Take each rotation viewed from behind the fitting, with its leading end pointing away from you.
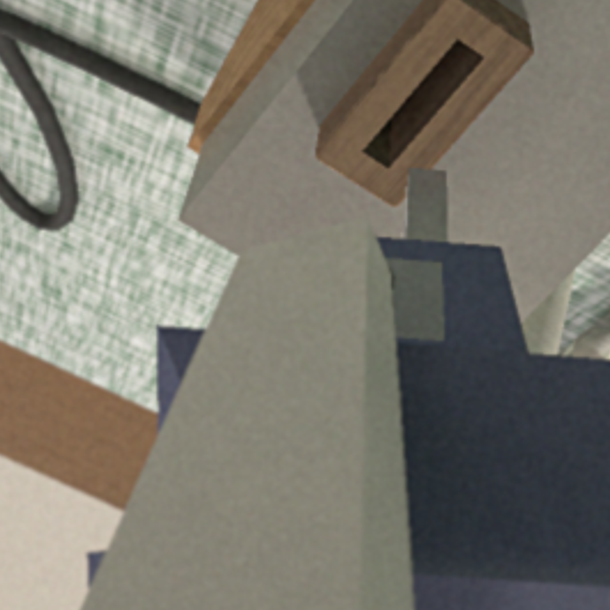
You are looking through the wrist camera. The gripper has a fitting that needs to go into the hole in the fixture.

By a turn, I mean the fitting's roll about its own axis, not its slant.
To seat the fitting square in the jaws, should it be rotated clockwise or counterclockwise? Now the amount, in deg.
23.1° counterclockwise

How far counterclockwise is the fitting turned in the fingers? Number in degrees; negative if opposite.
-23.1
